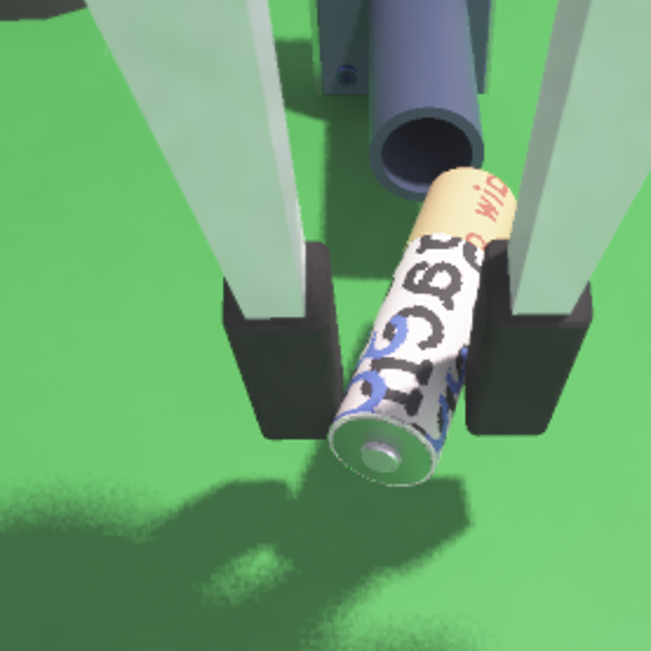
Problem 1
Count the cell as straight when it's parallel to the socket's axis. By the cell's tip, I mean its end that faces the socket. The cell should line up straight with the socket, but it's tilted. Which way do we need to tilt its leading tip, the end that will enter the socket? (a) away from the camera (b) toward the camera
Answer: b
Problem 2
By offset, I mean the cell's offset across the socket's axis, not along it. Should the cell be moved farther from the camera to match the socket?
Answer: Yes
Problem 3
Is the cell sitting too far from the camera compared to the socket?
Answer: No
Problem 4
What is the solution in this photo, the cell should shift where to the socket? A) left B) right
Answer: A
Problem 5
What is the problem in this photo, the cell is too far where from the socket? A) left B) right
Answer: B
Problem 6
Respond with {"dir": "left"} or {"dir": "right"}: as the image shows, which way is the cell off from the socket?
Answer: {"dir": "right"}
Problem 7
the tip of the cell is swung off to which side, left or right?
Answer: right
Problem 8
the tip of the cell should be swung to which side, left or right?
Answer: left
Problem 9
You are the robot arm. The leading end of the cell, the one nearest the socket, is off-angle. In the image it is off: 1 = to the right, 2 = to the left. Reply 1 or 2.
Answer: 1
